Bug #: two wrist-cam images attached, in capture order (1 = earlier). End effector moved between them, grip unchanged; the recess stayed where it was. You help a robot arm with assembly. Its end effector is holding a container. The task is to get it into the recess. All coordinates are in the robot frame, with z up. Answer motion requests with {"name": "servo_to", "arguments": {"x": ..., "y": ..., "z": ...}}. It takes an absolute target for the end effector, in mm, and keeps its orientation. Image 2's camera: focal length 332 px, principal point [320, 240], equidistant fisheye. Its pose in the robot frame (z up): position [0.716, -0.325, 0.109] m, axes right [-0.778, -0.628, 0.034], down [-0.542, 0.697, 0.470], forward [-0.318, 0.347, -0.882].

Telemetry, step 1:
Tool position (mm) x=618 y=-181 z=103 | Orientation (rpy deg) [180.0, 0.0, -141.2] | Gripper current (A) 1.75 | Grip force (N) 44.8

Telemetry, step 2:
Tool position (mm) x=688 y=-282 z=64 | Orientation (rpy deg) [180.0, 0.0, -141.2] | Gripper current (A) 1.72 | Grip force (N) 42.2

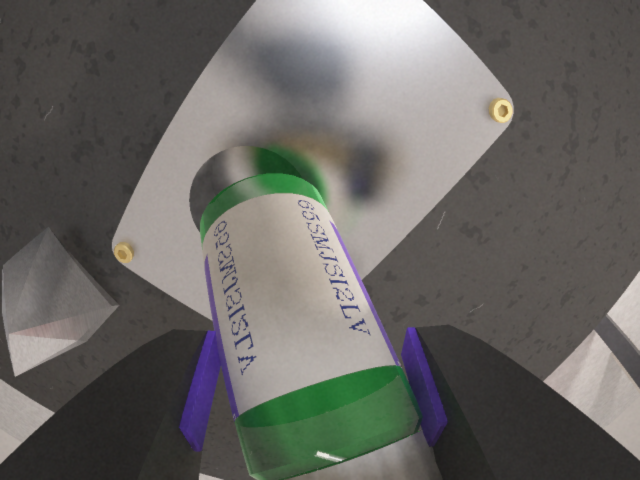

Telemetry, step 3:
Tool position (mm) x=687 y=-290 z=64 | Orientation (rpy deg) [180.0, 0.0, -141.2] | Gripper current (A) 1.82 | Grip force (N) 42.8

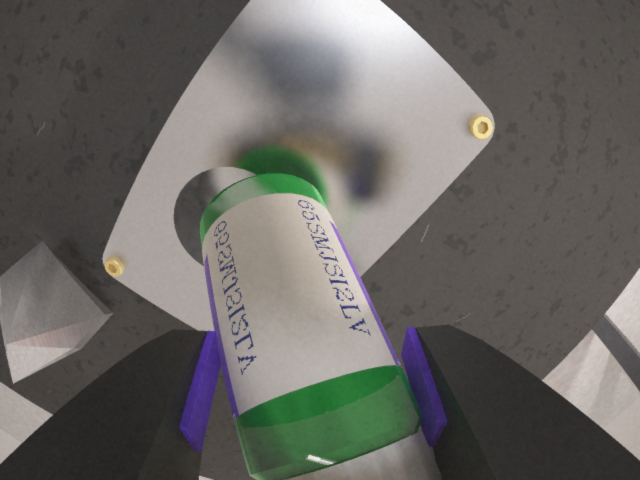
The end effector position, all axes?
x=687 y=-290 z=64

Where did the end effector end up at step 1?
x=618 y=-181 z=103
